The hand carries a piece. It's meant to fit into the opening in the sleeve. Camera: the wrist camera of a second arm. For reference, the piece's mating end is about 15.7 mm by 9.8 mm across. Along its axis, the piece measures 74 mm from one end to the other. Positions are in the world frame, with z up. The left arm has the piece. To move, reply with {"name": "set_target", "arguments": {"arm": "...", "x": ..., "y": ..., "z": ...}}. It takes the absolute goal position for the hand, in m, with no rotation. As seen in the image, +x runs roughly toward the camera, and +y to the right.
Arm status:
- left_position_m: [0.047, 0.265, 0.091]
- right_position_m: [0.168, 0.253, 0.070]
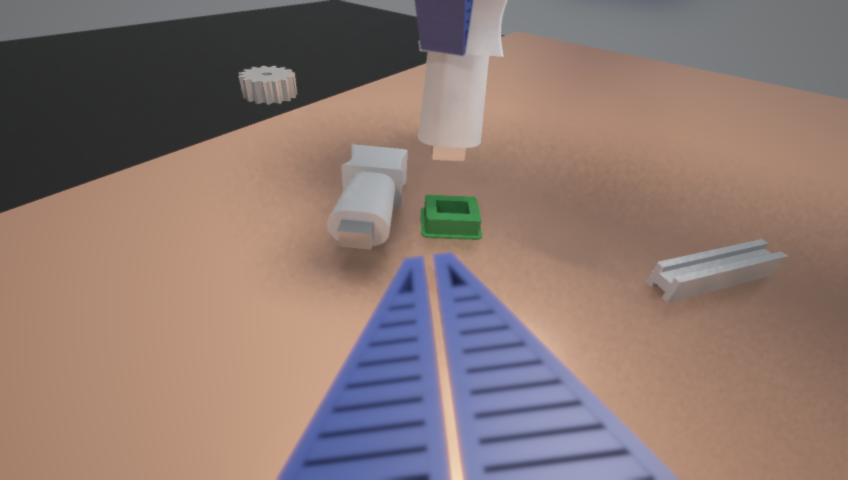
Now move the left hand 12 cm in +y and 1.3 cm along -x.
{"name": "set_target", "arguments": {"arm": "left", "x": 0.034, "y": 0.385, "z": 0.091}}

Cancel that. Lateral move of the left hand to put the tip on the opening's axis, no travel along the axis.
{"name": "set_target", "arguments": {"arm": "left", "x": 0.048, "y": 0.271, "z": 0.091}}
